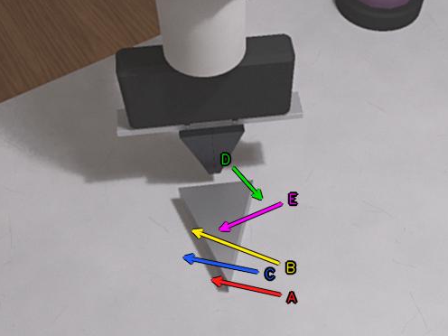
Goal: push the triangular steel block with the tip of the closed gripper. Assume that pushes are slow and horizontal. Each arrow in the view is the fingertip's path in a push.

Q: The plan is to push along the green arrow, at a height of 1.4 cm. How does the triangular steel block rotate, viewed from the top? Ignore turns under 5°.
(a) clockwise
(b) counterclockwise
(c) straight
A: a
